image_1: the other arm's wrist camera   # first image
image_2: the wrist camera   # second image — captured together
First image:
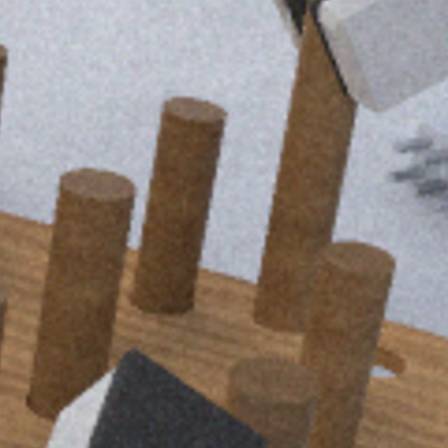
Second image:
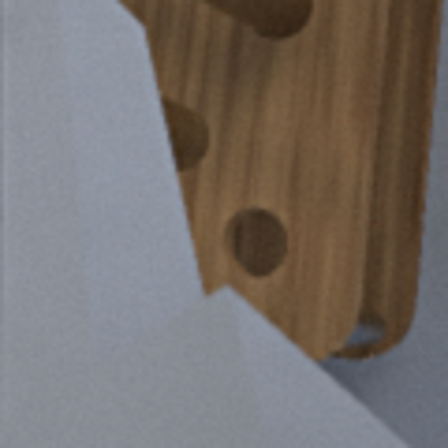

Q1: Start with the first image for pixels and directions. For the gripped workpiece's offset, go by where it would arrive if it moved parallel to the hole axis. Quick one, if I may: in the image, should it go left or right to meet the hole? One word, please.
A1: right

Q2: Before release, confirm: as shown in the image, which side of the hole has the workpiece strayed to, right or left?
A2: Left

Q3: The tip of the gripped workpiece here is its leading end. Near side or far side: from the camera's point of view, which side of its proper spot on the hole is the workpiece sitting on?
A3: Near side

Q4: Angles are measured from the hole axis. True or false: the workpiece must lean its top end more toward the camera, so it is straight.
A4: True
